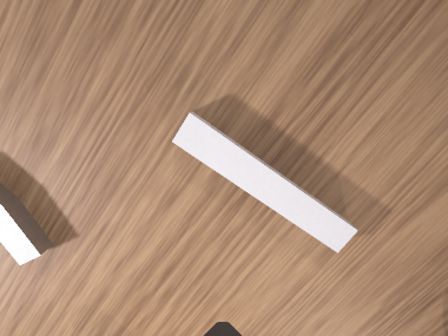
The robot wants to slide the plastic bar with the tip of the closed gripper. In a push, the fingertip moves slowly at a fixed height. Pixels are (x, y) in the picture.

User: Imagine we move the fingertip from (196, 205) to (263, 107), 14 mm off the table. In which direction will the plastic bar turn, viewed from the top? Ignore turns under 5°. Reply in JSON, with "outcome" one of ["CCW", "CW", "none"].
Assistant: {"outcome": "CW"}
